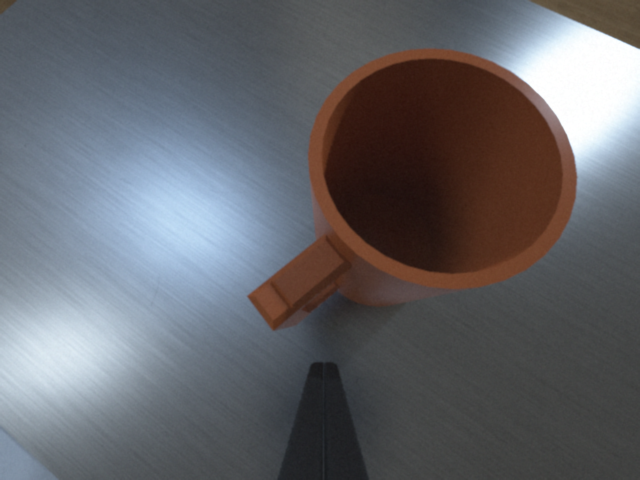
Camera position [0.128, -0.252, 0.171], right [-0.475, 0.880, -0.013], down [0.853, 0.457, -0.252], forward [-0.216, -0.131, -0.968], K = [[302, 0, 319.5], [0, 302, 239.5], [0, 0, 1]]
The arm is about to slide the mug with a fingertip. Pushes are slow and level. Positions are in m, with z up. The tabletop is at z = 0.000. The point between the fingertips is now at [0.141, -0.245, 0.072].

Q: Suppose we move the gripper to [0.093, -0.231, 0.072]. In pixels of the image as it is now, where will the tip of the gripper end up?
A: [430, 255]

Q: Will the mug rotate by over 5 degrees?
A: Yes.

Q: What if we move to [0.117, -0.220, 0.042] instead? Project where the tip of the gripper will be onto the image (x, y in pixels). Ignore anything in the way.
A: [407, 334]

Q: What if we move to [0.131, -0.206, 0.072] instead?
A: [456, 404]

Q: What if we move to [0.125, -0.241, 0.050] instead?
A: [354, 326]
